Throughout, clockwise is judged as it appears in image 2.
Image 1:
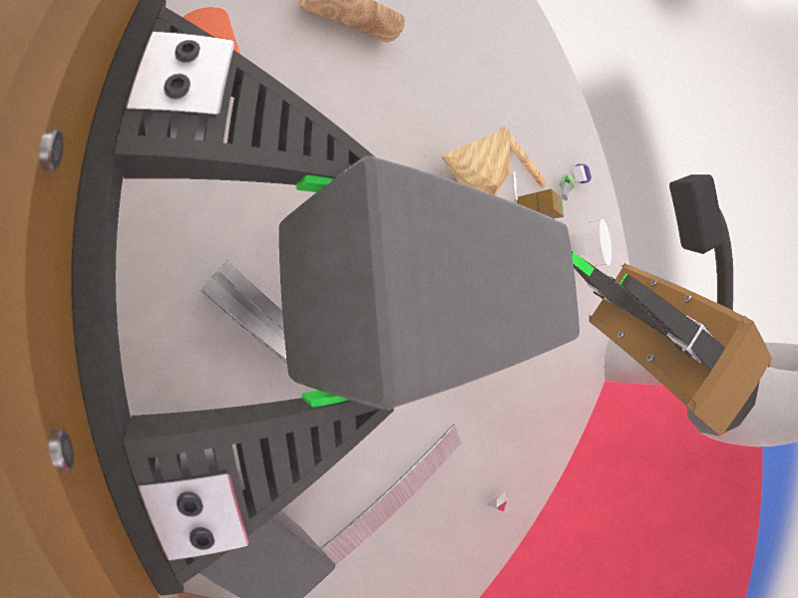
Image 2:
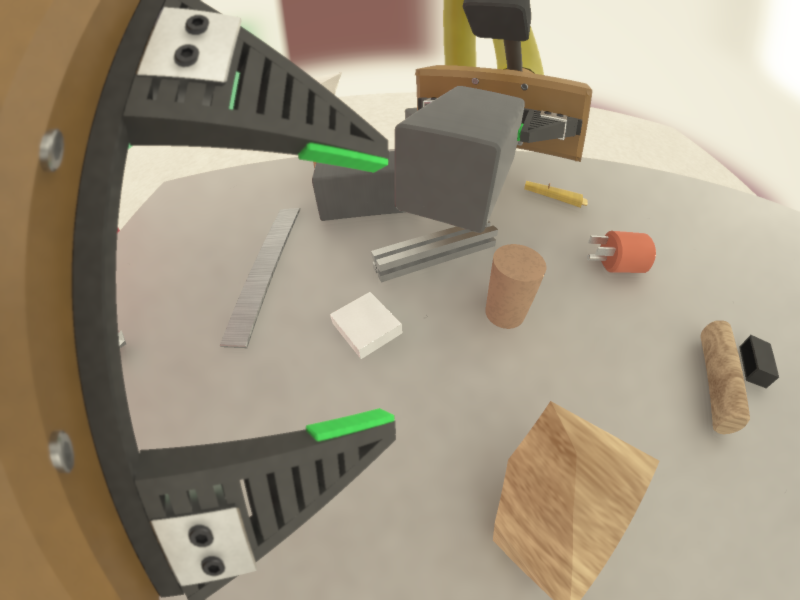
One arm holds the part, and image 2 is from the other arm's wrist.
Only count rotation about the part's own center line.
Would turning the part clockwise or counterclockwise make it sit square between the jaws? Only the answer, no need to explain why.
counterclockwise
